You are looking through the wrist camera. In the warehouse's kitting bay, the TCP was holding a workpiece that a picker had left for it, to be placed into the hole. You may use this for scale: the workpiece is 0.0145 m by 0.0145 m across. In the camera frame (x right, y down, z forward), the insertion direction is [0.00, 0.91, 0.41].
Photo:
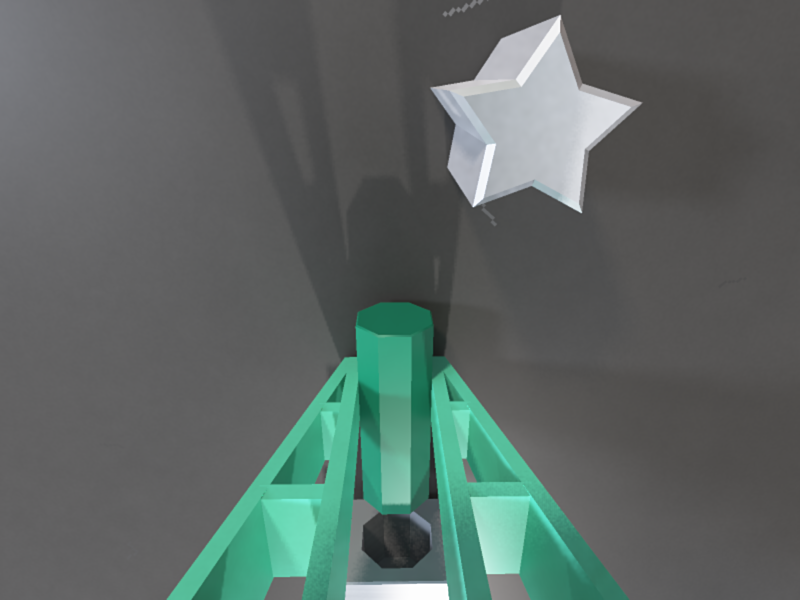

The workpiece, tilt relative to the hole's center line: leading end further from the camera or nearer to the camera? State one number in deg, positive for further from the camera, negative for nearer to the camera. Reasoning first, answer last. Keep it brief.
Leading end at (396, 489)
30 mm back along its center line: (395, 378)
If it were straight, that would be at (395, 378)
The difference has a component of 0.2 px nearer to the camera
At about 2.75 px/mm, that's 0.2 / 2.75 = 0.1 mm
Its back end leans asin(0.1 / 30) = 0° that way
=> 0

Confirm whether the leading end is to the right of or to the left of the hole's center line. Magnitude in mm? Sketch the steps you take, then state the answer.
Leading end at (396, 489), hole at (397, 536)
Gap along the axis ≈ 9.5 mm
Pushed straight in, it lands at (396, 519)
Its miss has a component of 0.6 px to the left
Scale that way ≈ 4.31 px/mm
Offset = 0.6 / 4.31 = 0.1 mm
=> 0.1 mm left

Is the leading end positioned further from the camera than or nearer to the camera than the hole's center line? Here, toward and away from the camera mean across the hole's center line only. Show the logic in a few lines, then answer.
Leading end at (396, 489), hole at (397, 536)
Gap along the axis ≈ 9.5 mm
Pushed straight in, it lands at (396, 519)
Its miss has a component of 17.0 px further from the camera
Scale that way ≈ 3.62 px/mm
Offset = 17.0 / 3.62 = 4.7 mm
=> further
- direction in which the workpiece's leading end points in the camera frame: [0.00, 0.91, 0.41]
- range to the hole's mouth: 12.3 cm
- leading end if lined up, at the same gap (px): (396, 505)
